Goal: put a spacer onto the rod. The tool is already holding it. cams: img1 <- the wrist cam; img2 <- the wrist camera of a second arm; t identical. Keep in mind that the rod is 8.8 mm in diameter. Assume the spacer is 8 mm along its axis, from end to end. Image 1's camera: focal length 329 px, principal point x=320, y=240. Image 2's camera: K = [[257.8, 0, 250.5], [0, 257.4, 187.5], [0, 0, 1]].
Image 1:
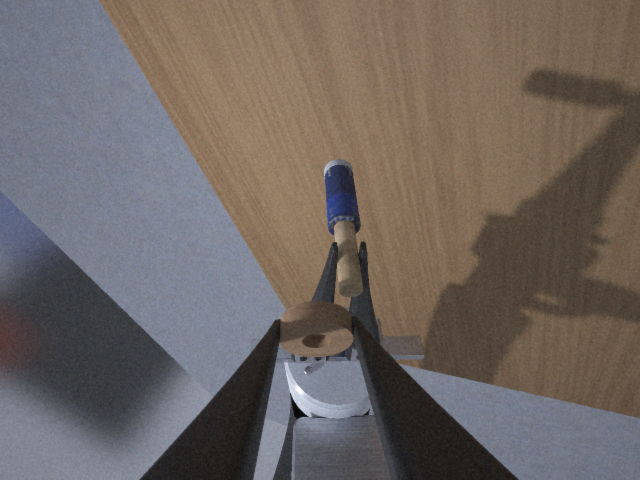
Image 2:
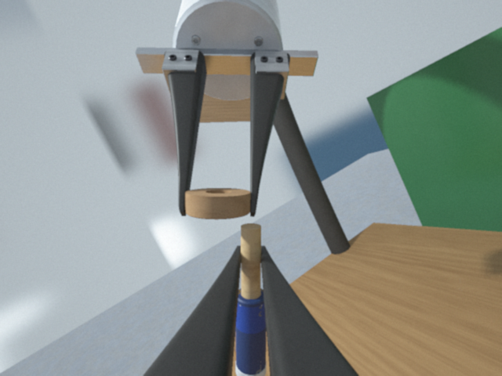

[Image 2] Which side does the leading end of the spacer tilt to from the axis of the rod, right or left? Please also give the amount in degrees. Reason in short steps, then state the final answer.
Leading end at x=218, y=212
10 mm back along its center line: x=218, y=187
If it were straight, that would be at x=218, y=187
The difference has a component of 0.4 px right
At about 2.56 px/mm, that's 0.4 / 2.56 = 0.2 mm
Its rear end leans asin(0.2 / 10) = 1° that way, so its leading end points left
Answer: 1° left
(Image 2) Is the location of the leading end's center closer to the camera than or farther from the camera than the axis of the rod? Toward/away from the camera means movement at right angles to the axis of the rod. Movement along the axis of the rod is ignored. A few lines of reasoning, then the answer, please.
Image 2: leading end at x=218, y=212, rod at x=251, y=226
Image 1: leading end at x=315, y=320, rod at x=351, y=290
Let g be the gap along the axis, d the offset away from image 2's camera, and s the offset to the right in image 2
s ≈ -13.3 mm
In image 2 it looks 5.6 mm out along the axis: 0.95 g + 0.31 d + 0.02 s = 5.6
In image 1 it looks 9.1 mm out along the axis: 0.85 g - 0.53 d + 0.04 s = 9.1
Solving: g = 7.9 mm, d = -5.4 mm
Answer: closer
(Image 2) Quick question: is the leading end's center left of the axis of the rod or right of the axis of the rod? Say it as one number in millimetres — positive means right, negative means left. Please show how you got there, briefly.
Leading end at x=218, y=212, rod at x=251, y=226
Gap along the axis ≈ 7.9 mm
Pushed straight on, it lands at x=218, y=231
Its miss has a component of 32.1 px left
Scale that way ≈ 2.41 px/mm
Offset = 32.1 / 2.41 = 13.3 mm
Answer: -13.3
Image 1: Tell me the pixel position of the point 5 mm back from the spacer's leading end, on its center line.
x=316, y=332
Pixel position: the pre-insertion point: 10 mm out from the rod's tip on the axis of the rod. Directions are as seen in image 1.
x=353, y=315
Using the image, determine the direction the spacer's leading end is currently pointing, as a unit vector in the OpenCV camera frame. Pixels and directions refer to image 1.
[-0.04, -0.73, 0.69]
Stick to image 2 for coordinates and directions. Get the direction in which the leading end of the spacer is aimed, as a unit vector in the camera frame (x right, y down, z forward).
[-0.01, 0.99, 0.12]
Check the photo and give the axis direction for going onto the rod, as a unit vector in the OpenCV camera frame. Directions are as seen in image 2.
[0.00, 0.99, 0.16]
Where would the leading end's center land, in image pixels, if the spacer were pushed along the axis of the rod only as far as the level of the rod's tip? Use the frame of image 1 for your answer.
x=315, y=300
